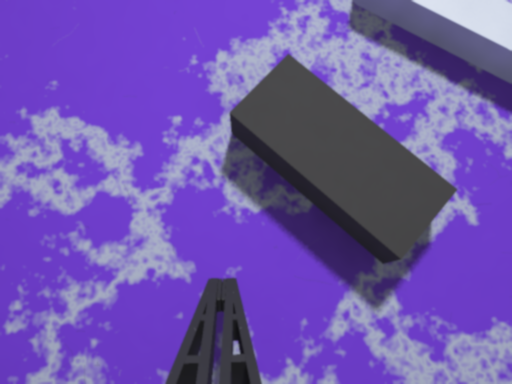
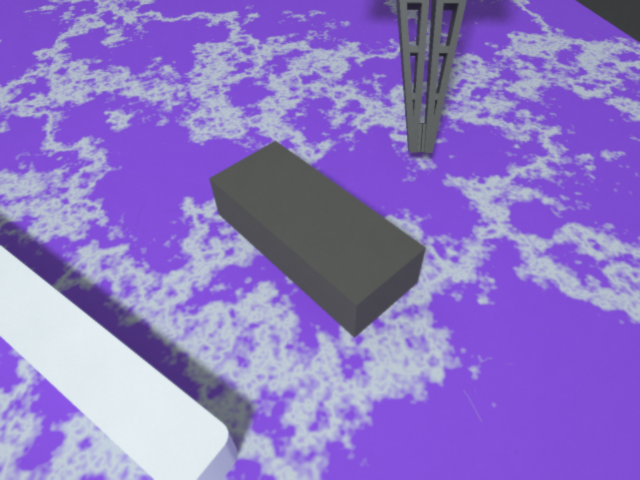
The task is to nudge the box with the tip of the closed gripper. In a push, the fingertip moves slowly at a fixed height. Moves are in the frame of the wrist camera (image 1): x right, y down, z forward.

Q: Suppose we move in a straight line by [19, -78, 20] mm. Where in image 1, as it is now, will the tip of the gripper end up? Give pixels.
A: [268, 105]

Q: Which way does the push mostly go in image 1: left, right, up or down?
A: up

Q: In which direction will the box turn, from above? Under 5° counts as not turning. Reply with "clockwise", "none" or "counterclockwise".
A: clockwise
